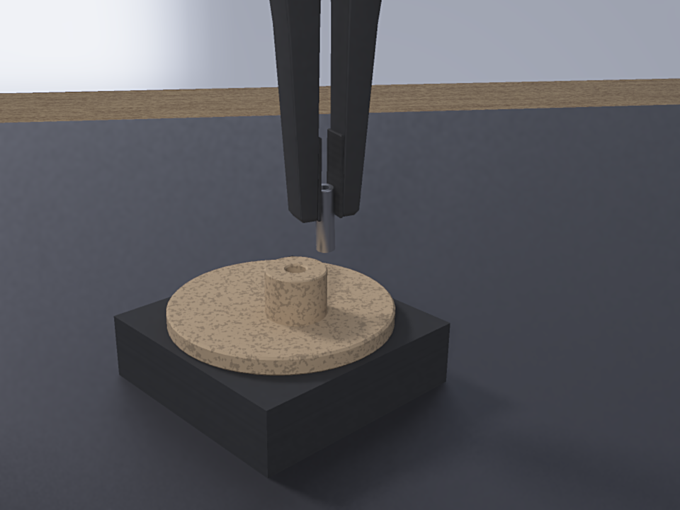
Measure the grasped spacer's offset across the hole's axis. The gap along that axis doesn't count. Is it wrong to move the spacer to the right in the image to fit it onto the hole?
Yes
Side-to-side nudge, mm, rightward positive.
-9.2 mm
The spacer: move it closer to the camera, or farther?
Closer
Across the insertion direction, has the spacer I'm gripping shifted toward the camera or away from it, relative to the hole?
It has shifted away from the camera.
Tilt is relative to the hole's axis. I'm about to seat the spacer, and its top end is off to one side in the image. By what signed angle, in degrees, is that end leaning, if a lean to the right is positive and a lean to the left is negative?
-2°
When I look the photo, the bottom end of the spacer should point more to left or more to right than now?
left
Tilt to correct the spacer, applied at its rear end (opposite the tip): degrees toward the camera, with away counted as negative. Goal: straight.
-6°
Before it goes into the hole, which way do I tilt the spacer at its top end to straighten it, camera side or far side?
Far side
